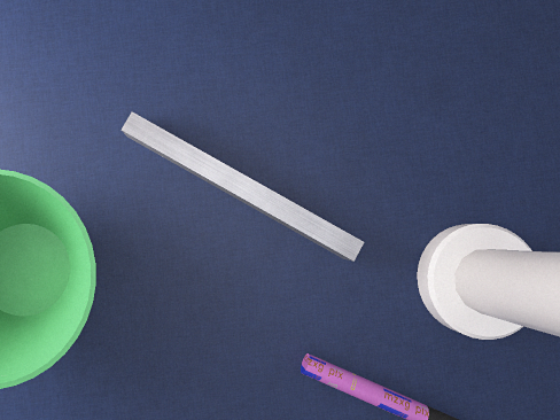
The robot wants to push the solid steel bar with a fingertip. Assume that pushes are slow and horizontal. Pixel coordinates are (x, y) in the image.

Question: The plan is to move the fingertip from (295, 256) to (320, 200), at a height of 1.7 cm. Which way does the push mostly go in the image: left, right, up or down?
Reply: up

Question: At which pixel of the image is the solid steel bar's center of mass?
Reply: (240, 187)

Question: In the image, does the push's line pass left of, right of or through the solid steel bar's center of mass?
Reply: Right of it

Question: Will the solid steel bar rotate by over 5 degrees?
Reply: Yes
